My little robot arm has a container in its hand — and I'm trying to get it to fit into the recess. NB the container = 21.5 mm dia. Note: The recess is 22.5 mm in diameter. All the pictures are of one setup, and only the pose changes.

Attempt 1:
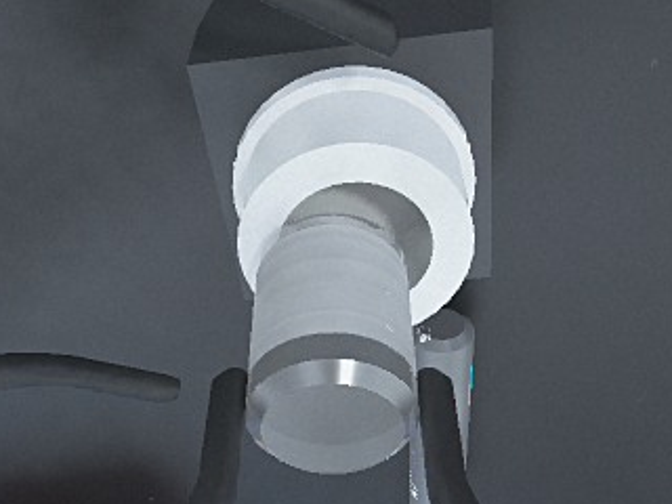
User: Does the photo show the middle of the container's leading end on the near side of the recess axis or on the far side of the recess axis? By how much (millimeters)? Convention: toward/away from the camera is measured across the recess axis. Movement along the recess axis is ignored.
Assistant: 1.9 mm to the far side
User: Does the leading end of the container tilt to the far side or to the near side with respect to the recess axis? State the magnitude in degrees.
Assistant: 4° to the near side
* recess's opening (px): (355, 250)

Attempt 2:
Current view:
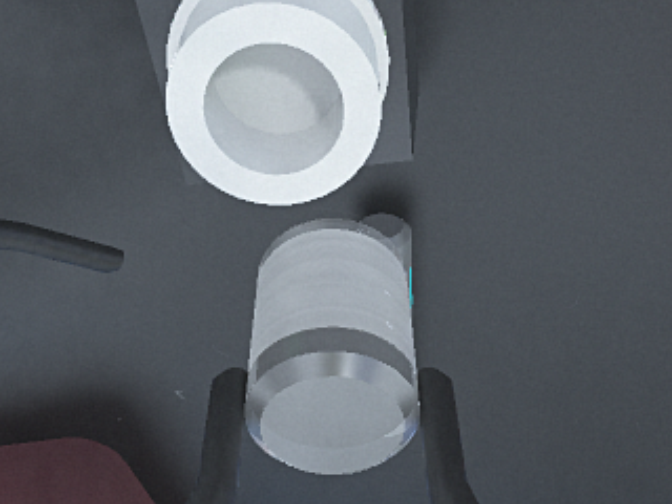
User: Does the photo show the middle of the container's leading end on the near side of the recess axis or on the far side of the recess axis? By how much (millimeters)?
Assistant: 11.6 mm to the far side
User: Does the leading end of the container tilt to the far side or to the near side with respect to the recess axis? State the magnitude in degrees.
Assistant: 0°
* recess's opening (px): (273, 112)

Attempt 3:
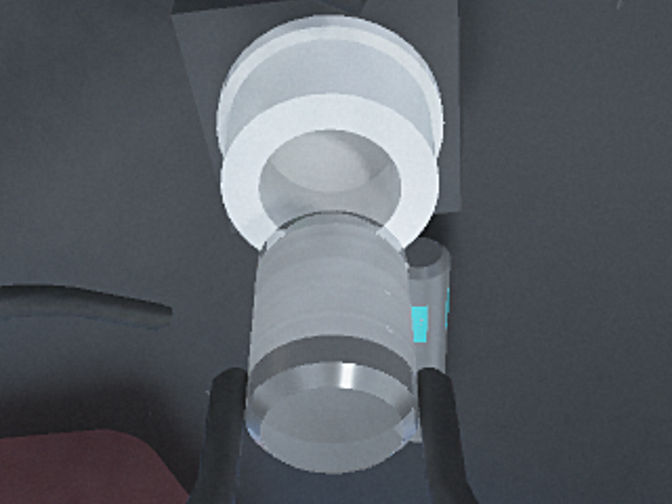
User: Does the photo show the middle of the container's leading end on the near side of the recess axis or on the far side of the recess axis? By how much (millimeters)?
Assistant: 0.1 mm to the far side
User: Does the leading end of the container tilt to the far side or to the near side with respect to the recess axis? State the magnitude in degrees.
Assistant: 0°
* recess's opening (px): (330, 191)
